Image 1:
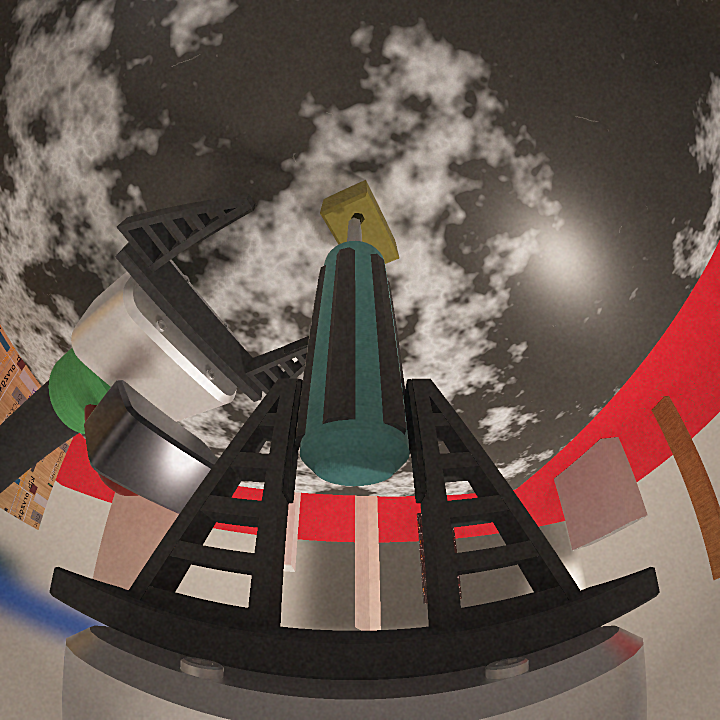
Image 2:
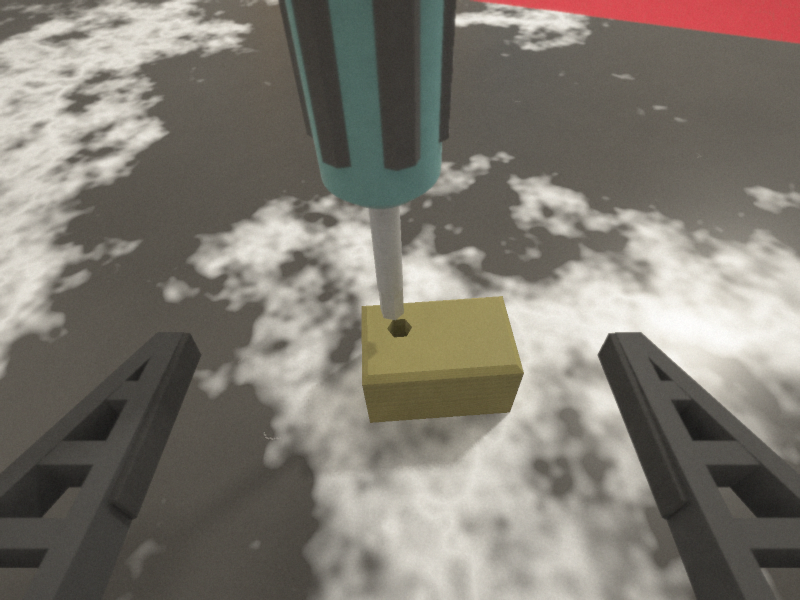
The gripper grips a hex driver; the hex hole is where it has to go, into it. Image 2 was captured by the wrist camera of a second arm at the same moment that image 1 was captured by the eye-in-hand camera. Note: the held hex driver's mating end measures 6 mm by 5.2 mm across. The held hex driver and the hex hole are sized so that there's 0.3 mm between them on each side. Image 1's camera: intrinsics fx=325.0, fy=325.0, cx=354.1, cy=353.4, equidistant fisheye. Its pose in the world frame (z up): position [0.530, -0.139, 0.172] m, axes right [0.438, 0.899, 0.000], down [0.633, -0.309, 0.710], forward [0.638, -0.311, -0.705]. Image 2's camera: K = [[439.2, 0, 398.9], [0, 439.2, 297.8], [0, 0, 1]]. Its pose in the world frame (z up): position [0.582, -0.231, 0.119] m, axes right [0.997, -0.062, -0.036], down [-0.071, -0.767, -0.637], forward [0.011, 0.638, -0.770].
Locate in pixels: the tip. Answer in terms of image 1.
[354, 223]

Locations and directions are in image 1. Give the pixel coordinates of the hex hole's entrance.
[357, 218]

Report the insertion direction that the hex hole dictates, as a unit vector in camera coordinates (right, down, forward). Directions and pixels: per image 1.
[0.00, -0.71, 0.70]

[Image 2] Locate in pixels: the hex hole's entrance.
[399, 328]

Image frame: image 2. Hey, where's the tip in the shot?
[392, 311]

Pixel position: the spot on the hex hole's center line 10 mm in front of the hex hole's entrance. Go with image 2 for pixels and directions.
[398, 304]

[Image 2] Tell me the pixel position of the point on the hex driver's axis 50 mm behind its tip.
[377, 122]

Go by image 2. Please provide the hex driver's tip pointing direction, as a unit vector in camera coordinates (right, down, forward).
[0.04, 0.64, 0.77]

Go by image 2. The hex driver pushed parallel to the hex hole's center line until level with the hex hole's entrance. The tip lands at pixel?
[393, 331]

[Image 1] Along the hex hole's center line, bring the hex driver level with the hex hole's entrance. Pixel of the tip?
[354, 216]

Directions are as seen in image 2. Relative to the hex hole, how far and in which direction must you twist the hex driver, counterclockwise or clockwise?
Twist it 18° counterclockwise.

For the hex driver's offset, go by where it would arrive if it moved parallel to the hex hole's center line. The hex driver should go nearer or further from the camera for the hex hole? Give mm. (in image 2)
Further, 0.9 mm.

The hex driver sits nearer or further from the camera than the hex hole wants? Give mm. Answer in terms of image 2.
Nearer, 0.9 mm.

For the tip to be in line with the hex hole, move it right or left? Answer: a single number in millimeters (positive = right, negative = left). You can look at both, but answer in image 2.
1.6

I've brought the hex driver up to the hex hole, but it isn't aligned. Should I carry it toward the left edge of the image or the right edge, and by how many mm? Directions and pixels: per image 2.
The right edge, 1.6 mm
